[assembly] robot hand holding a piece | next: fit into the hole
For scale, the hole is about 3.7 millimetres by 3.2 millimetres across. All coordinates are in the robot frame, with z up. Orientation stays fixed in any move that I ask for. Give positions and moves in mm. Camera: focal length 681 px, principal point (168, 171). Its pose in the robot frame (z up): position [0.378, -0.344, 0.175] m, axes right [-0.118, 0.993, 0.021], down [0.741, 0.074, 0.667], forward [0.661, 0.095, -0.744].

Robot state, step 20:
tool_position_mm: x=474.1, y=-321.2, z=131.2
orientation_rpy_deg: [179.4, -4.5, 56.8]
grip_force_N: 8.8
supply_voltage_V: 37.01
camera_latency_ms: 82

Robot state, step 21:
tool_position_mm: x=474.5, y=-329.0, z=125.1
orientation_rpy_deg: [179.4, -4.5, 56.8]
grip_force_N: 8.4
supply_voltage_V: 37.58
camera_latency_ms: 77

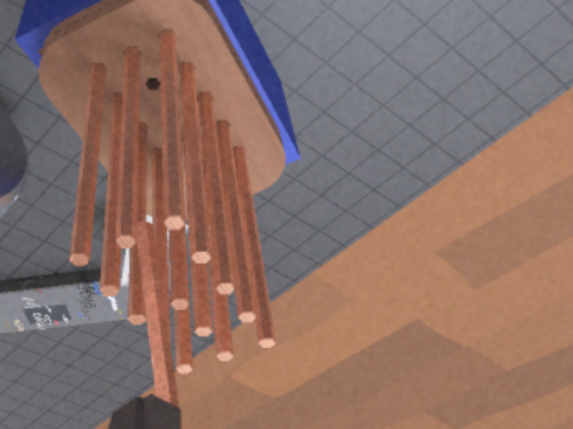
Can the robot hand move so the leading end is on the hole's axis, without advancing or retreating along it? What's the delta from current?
x=-1.1, y=1.8, z=0.0
